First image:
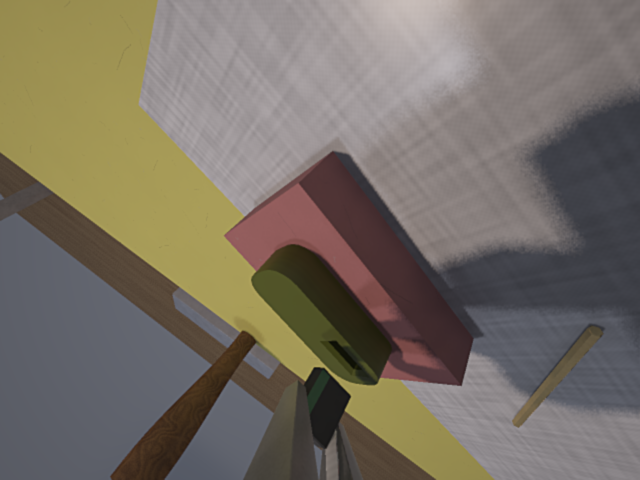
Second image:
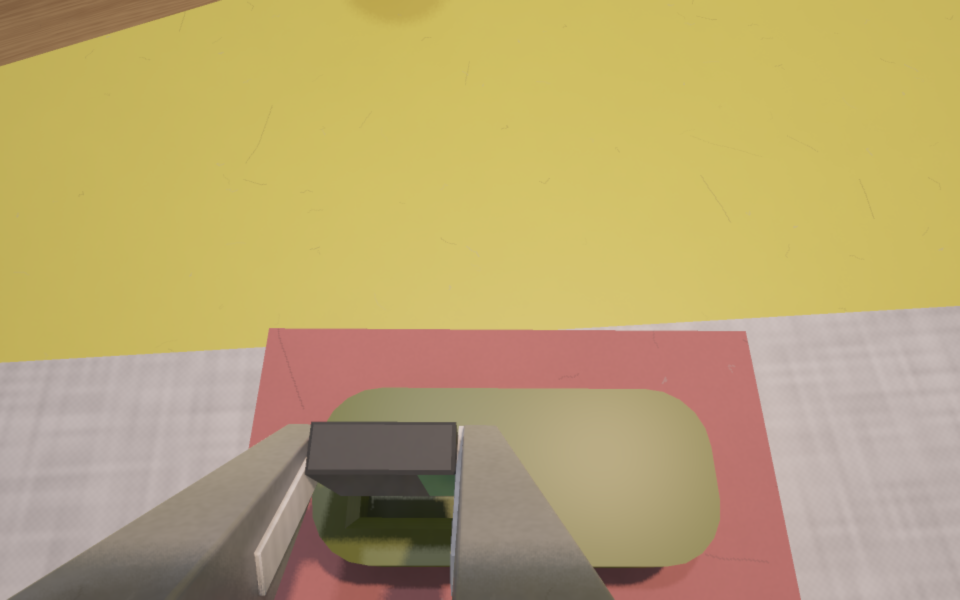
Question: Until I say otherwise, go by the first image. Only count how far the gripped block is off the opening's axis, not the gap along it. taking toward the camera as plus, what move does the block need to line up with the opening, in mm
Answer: +2 mm

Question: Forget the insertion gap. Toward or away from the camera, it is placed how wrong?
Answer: Too far away from the camera

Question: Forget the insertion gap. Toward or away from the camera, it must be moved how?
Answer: Toward the camera
